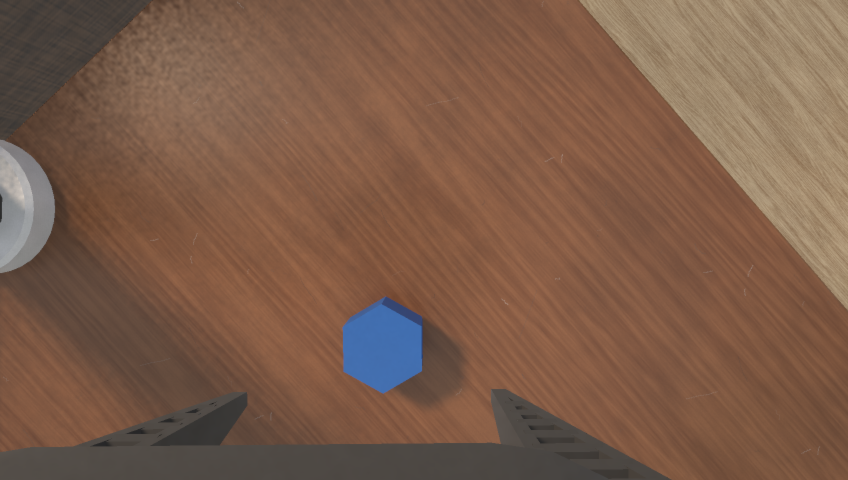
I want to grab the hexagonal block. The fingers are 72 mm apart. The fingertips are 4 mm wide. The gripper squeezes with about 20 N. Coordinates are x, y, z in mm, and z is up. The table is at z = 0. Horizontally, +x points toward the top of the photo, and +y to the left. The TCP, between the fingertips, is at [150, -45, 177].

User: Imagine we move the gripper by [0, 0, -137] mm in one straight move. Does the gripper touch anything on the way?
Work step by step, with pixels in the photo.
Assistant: Path of the gripper's tip: [368, 397] to [399, 308]
Height above the table: 177 mm to 40 mm
Nothing is in the way.
Answer: No.
